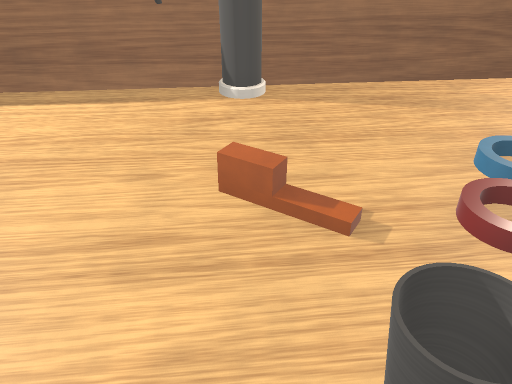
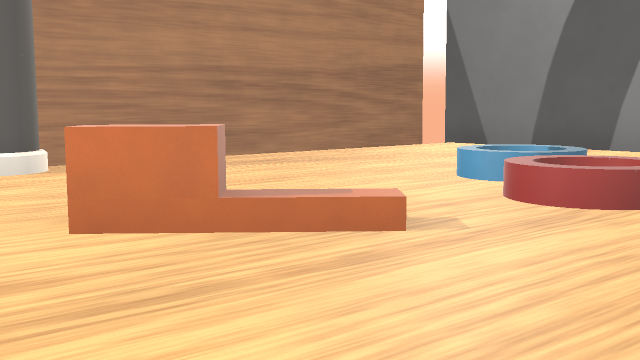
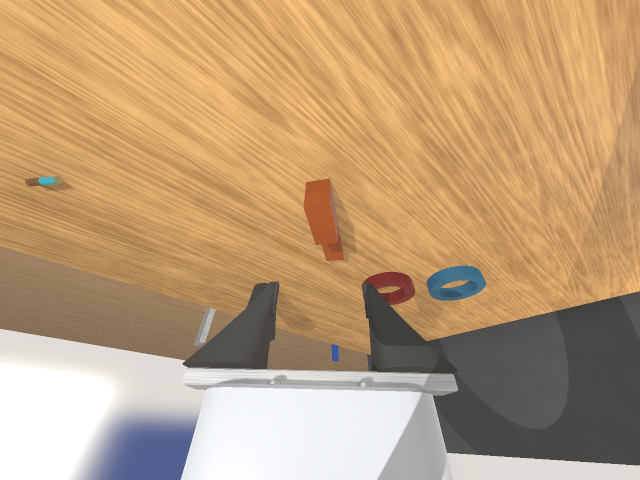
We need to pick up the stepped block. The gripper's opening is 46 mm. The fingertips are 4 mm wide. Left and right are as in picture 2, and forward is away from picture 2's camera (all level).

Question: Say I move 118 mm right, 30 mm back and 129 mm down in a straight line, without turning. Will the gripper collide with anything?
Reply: No
